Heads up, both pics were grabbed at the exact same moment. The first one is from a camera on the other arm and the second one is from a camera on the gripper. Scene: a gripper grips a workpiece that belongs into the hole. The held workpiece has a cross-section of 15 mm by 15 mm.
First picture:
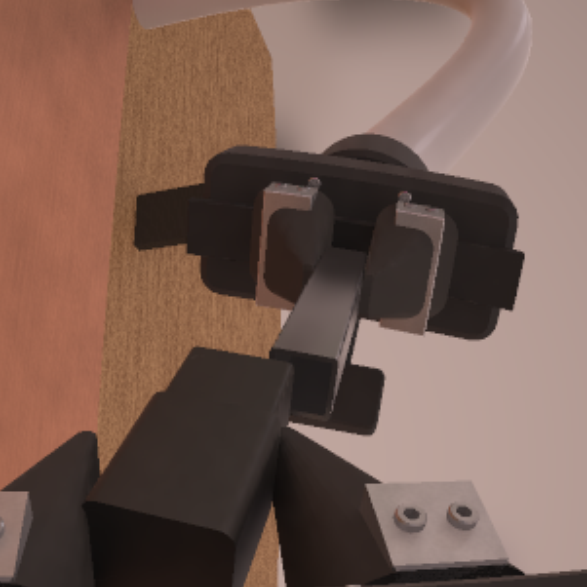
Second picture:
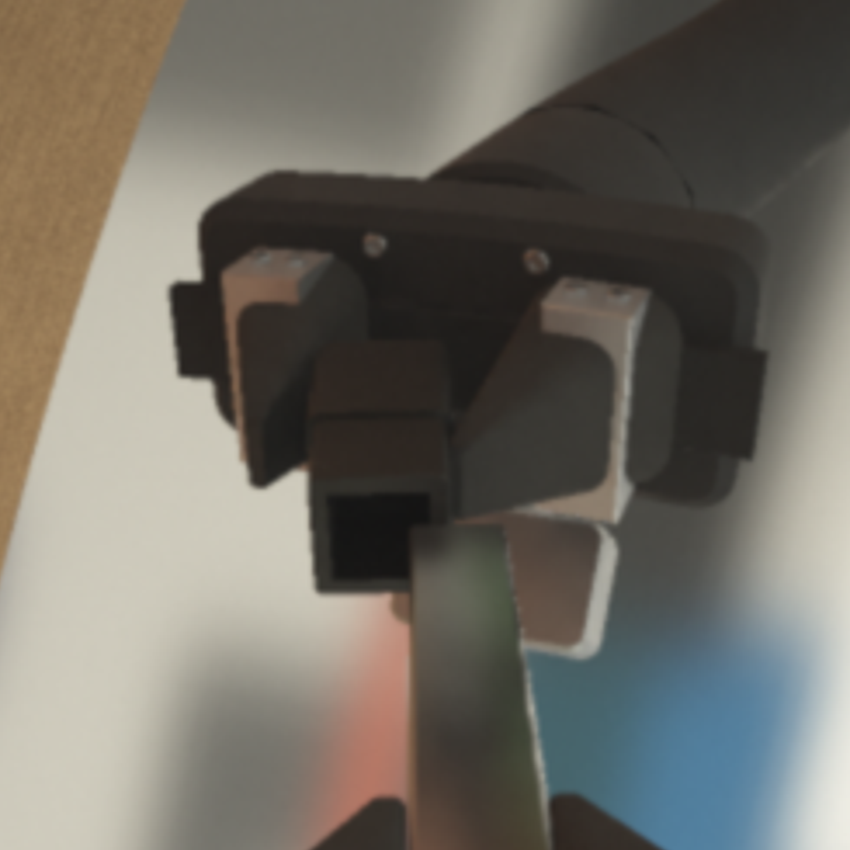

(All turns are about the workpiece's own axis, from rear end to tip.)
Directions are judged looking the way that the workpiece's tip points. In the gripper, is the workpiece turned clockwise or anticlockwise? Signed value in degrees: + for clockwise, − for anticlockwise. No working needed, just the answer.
0
